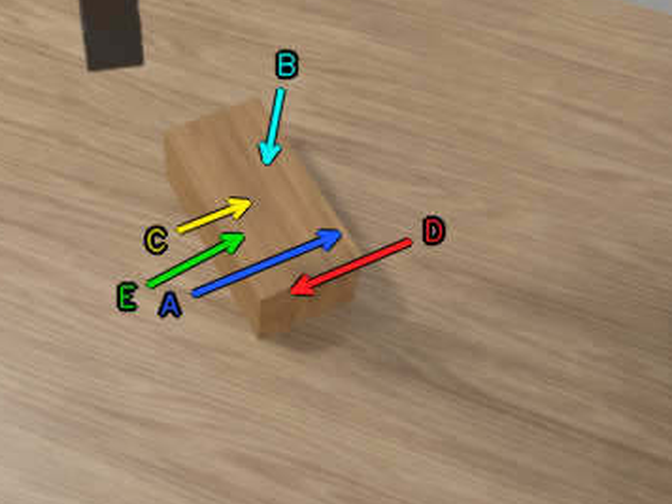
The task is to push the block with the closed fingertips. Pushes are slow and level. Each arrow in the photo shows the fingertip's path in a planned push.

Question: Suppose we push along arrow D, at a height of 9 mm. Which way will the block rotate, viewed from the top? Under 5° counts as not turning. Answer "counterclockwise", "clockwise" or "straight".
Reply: clockwise
